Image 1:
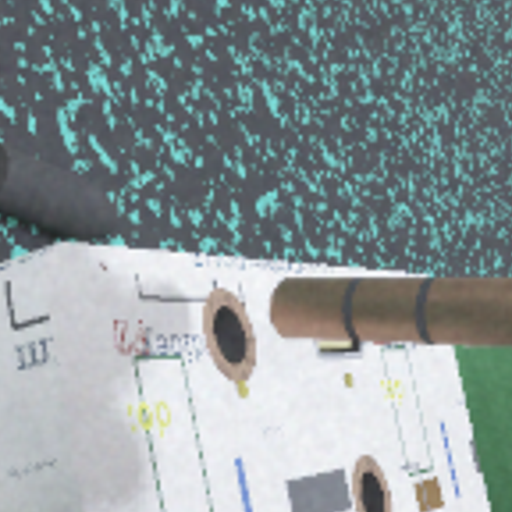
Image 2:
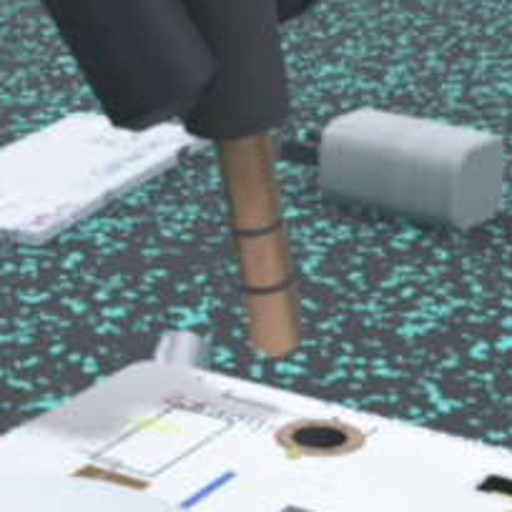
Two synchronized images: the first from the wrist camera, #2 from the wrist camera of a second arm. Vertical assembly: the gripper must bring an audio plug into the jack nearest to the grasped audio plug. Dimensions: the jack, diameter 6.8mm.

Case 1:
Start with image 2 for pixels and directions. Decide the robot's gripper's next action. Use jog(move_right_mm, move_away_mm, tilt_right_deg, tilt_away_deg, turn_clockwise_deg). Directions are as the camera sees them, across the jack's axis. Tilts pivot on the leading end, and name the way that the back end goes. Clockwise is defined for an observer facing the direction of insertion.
jog(5.2, -3.6, 10, 11, 0)
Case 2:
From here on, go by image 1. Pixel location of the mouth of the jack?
[230, 335]
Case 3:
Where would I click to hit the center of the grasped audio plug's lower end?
[279, 308]
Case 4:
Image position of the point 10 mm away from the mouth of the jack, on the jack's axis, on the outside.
[308, 314]
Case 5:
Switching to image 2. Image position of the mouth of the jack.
[319, 437]
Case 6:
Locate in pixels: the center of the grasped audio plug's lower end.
[279, 345]
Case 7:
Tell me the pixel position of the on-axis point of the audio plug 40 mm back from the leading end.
[221, 28]
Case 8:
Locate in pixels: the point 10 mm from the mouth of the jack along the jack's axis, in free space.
[323, 359]
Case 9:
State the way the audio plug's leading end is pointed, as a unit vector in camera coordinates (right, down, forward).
[0.18, 0.80, 0.57]
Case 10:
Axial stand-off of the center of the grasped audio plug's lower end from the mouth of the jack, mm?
10 mm
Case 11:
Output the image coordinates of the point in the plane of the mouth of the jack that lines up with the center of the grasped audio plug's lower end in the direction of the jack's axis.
[276, 423]
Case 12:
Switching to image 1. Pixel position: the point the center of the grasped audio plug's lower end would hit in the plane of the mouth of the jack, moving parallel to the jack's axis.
[198, 330]
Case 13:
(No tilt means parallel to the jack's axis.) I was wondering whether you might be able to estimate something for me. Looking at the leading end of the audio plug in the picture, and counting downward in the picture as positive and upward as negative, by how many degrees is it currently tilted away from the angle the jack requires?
-14°
